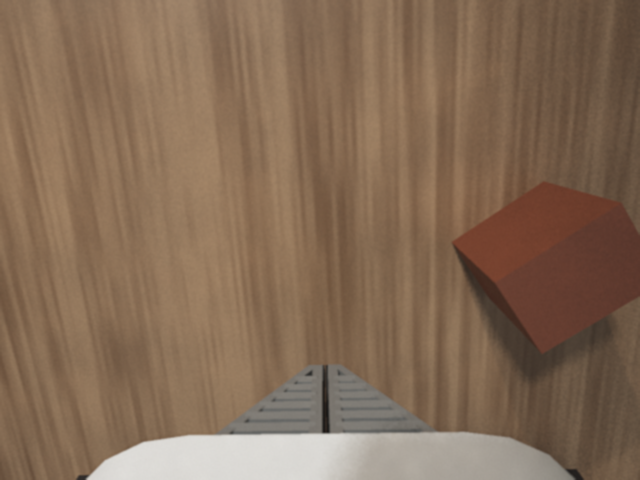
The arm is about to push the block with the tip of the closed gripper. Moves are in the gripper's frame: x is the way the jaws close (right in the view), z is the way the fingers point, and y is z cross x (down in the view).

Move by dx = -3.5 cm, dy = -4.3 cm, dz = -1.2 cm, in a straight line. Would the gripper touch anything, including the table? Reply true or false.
false

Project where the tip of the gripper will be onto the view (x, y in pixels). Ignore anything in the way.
(178, 243)

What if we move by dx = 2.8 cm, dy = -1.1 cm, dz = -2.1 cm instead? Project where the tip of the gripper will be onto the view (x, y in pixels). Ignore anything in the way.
(444, 378)

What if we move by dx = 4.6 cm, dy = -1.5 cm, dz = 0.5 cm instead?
(480, 312)

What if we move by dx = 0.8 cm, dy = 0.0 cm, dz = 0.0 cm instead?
(351, 371)

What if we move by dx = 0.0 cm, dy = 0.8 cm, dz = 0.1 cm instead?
(325, 392)
